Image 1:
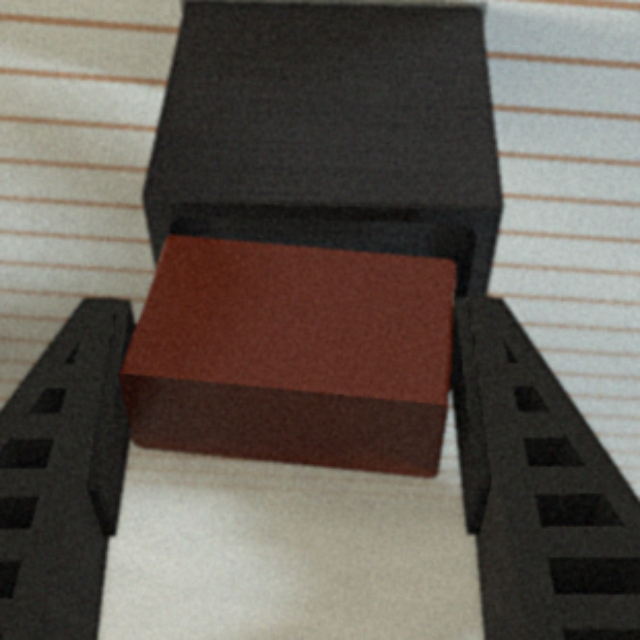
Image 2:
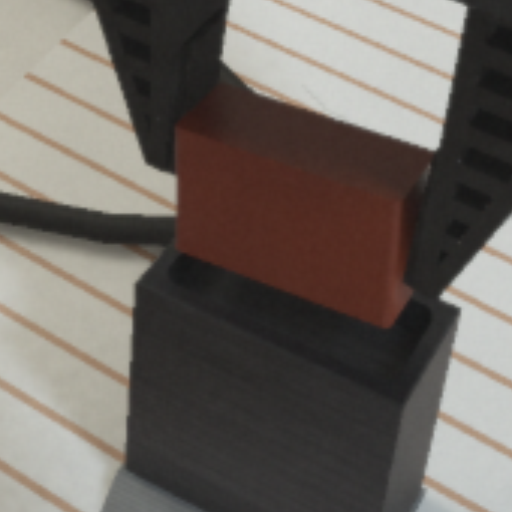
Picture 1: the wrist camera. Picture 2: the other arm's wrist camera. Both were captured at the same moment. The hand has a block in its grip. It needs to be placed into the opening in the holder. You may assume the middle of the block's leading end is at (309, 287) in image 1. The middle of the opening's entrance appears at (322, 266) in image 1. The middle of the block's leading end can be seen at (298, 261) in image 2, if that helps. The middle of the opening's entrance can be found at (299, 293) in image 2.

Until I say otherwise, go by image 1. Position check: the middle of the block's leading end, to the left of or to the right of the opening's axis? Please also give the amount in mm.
left, 1.5 mm
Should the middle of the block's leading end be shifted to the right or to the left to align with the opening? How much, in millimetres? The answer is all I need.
right, 1.5 mm
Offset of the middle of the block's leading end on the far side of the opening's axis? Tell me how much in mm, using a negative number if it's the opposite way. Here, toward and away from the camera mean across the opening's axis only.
-1.2
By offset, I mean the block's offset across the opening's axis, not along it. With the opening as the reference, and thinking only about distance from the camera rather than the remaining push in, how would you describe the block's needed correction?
Further from the camera
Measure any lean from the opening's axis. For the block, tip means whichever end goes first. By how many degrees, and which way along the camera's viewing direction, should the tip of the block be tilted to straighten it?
2.8° toward the camera
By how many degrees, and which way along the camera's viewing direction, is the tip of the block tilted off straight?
2.8° away from the camera
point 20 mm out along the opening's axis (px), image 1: (315, 394)
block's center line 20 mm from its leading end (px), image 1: (285, 415)
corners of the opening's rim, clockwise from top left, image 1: (166, 215), (479, 224), (464, 313), (180, 305)
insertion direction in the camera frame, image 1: [0.03, -0.76, 0.64]
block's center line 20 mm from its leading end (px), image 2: (304, 149)
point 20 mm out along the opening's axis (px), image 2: (313, 191)
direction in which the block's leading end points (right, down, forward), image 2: [-0.04, 0.89, 0.46]
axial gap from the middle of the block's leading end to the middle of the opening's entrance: 4.8 mm
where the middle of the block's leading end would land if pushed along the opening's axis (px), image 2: (294, 284)
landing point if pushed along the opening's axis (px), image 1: (311, 259)
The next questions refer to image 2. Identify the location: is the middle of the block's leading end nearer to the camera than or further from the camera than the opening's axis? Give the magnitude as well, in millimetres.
further, 1.7 mm
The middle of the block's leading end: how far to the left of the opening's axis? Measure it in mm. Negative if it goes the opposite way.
+0.8
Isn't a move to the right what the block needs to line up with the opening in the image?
Yes
